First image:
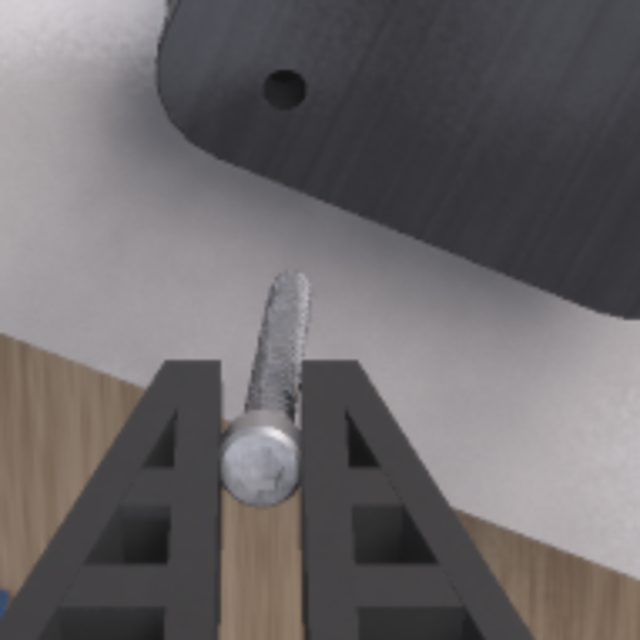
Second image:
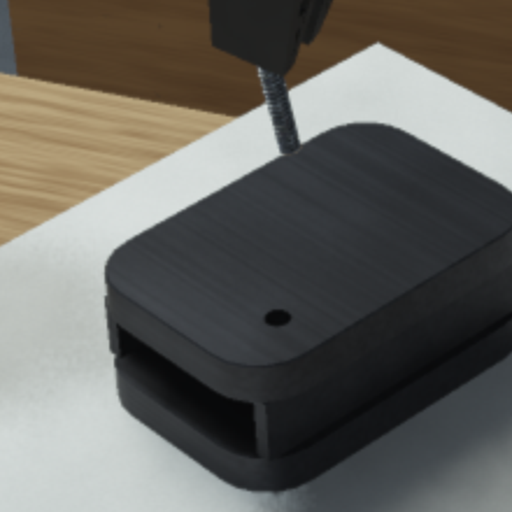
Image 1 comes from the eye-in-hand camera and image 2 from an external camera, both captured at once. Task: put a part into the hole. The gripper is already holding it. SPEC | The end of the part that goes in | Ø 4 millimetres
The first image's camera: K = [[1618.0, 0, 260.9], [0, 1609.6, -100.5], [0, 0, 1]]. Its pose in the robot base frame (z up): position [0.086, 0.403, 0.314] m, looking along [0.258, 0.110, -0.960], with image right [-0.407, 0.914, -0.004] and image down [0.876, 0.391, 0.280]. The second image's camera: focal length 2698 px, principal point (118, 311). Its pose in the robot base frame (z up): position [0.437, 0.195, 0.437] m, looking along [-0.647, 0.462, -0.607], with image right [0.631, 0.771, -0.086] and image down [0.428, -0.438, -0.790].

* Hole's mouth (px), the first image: (284, 89)
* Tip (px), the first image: (291, 291)
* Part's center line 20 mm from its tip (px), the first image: (273, 389)
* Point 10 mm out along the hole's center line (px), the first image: (285, 126)
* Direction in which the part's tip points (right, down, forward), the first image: [0.09, -0.15, 0.99]
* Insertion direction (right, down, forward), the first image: [0.00, -0.28, 0.96]
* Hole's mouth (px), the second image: (277, 317)
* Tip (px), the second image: (290, 148)
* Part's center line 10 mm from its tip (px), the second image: (277, 99)
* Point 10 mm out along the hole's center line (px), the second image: (274, 272)
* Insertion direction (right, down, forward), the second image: [0.09, 0.79, 0.61]
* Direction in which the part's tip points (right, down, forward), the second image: [0.24, 0.76, 0.60]
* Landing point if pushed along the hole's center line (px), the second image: (300, 322)
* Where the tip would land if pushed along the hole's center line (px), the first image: (286, 124)

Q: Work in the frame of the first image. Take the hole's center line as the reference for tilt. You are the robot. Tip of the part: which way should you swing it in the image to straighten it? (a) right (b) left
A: b

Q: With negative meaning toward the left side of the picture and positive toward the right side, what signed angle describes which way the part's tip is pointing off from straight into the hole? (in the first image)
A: +4°

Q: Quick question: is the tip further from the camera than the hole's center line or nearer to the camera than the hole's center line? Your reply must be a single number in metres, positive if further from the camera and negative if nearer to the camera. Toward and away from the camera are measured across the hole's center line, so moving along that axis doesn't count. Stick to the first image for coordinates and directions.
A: 0.0042

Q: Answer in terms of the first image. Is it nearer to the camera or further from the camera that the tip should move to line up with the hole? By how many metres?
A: 0.0042 m nearer

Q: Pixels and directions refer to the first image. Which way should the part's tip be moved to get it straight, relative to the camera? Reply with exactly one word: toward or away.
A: toward

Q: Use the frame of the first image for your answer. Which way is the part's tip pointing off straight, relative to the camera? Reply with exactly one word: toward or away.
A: away
